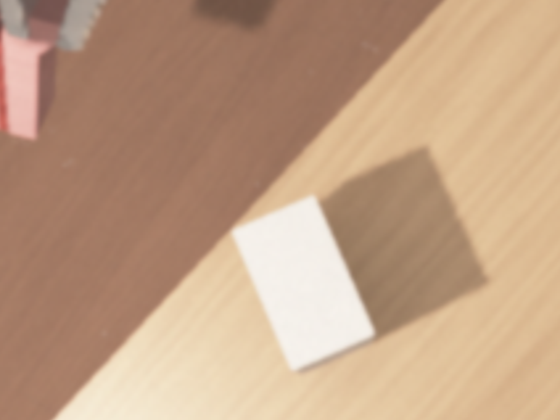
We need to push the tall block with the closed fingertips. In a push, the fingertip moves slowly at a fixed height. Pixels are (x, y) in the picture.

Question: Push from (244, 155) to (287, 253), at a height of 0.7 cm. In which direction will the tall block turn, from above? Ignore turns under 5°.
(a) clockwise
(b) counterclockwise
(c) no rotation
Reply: c

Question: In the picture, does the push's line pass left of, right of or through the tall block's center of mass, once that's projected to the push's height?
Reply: Through it

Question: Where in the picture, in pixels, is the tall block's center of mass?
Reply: (307, 292)

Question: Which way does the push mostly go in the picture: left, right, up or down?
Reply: down
